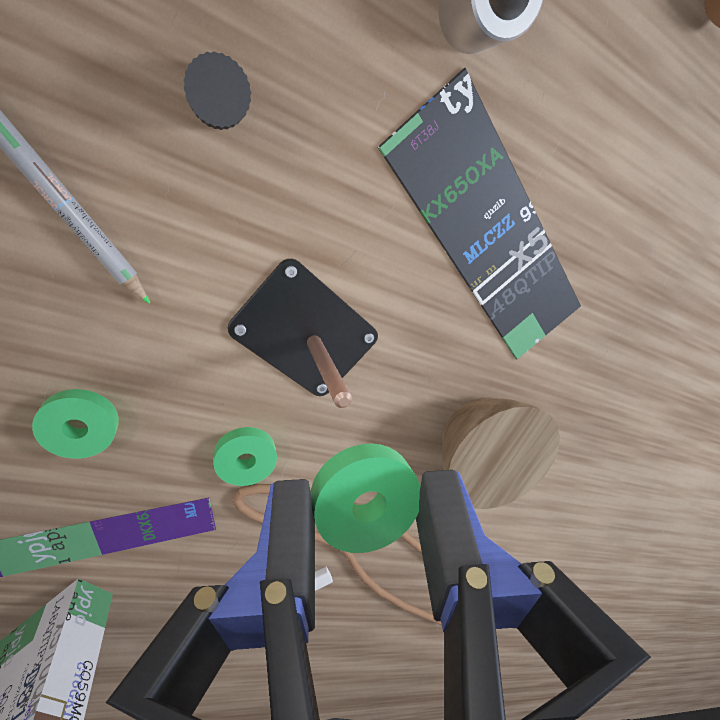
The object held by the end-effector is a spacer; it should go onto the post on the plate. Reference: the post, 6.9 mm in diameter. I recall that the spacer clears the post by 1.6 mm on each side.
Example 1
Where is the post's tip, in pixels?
(344, 402)
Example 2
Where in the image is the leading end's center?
(362, 490)
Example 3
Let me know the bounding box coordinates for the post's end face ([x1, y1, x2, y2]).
[339, 397, 349, 406]
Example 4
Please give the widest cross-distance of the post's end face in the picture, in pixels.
11 px
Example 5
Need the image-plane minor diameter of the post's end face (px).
9 px
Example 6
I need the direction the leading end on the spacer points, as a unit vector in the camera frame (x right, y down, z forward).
[-0.25, -0.31, 0.92]
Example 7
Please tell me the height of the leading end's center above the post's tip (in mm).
36.9 mm
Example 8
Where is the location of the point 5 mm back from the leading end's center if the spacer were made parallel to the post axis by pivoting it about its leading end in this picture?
(367, 502)
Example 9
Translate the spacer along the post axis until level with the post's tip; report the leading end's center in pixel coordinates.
(333, 422)
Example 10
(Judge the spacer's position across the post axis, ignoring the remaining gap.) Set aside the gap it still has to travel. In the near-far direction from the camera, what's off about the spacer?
It's too far from the camera.
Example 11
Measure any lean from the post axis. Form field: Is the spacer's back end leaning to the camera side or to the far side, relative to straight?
The back end leans 8° to the camera side.
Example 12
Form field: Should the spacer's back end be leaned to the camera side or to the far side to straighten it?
The back end should be leaned 8° to the far side.
